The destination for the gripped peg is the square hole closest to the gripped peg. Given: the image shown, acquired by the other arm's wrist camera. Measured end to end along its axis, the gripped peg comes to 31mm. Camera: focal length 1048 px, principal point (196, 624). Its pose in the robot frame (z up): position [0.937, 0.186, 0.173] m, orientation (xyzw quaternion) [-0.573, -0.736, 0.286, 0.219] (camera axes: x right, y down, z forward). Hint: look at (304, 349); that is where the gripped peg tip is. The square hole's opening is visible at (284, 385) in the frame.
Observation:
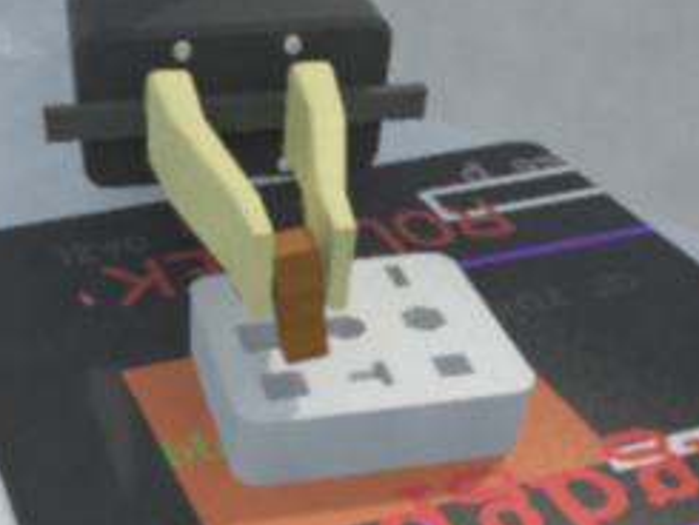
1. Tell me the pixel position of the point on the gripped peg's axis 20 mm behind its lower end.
(295, 282)
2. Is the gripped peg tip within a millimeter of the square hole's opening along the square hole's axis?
No
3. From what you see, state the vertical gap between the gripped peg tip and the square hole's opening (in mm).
11 mm
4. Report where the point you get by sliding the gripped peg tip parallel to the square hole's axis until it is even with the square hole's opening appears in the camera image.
(301, 382)
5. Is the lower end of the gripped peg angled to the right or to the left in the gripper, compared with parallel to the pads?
Right
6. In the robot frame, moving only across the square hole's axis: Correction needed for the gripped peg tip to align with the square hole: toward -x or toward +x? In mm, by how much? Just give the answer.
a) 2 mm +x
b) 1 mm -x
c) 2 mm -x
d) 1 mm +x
a
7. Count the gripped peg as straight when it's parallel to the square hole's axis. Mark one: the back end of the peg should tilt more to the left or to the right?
right
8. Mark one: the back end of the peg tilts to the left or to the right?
left
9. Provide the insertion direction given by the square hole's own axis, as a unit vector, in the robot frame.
[0.00, 0.00, -1.00]
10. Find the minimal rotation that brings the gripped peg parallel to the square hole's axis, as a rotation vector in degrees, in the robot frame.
[-11, 0, 0]
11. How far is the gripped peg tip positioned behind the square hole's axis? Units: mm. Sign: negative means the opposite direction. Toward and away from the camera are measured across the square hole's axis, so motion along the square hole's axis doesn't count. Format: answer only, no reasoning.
2
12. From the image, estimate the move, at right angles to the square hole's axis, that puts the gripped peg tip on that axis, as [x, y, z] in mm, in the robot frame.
[2.4, -4.6, 0.0]
